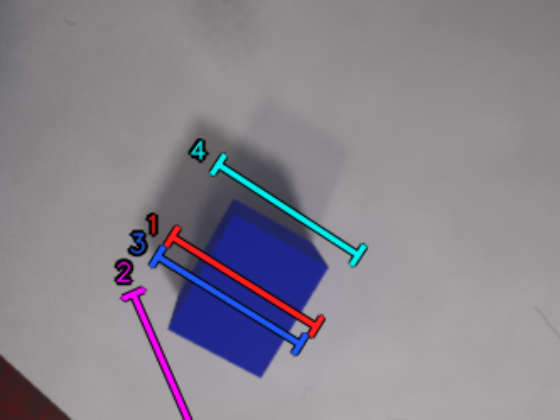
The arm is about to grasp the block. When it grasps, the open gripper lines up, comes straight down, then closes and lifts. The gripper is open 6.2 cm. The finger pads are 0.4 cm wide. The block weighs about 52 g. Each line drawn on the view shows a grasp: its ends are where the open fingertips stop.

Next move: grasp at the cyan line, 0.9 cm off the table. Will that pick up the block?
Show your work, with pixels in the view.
Open fingertips: [218, 164] and [358, 255]
Way in: clear.
Between the pads: nothing. They close 0.4 cm to the side of it.
Answer: No
